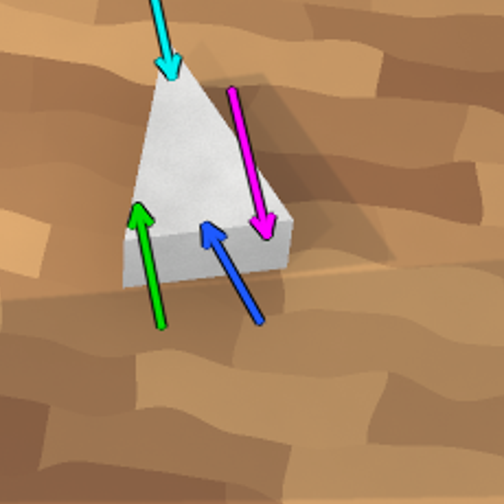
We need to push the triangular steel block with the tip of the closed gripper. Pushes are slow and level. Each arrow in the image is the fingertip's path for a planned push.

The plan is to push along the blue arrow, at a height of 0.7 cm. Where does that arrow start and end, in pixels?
From [259, 321] to [205, 226]

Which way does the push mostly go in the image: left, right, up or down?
up

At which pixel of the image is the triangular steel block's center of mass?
[192, 187]

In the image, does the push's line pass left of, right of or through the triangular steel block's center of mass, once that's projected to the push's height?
Through it

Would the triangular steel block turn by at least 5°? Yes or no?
No
